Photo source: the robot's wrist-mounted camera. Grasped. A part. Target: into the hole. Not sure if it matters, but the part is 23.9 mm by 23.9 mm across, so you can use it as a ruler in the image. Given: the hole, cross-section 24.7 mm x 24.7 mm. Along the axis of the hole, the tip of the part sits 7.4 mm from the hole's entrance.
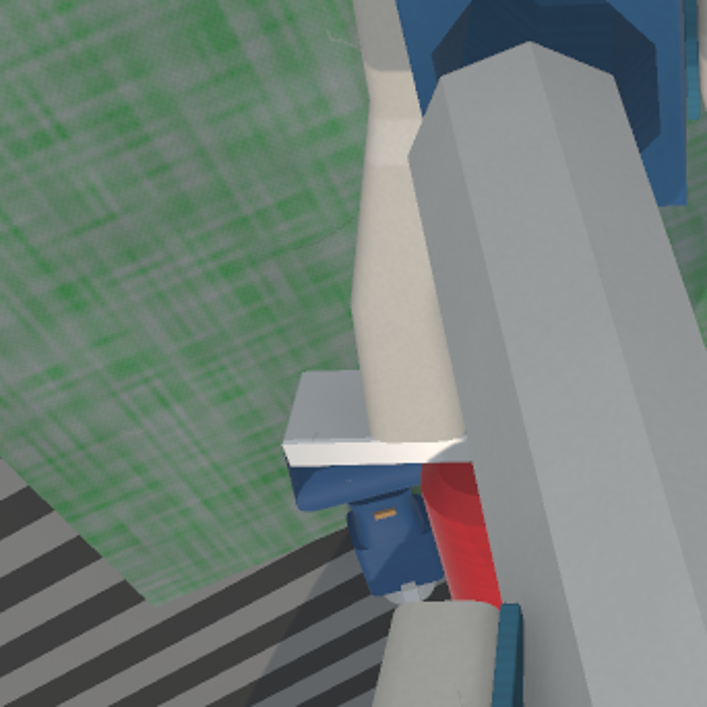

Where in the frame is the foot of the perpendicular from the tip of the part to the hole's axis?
[545, 134]
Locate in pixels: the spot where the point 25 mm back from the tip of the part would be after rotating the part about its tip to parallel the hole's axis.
[508, 305]
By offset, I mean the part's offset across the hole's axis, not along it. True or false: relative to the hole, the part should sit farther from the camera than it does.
False
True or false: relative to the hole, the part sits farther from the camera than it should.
True
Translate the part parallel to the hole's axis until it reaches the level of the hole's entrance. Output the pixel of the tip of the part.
[529, 114]
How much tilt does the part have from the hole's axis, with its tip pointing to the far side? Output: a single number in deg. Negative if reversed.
-1
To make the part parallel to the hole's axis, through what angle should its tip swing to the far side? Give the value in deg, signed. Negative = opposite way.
1
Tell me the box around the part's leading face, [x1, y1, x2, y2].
[412, 47, 633, 245]
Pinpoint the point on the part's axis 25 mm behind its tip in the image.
[569, 313]
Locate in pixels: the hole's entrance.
[549, 94]
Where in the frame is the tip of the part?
[524, 153]
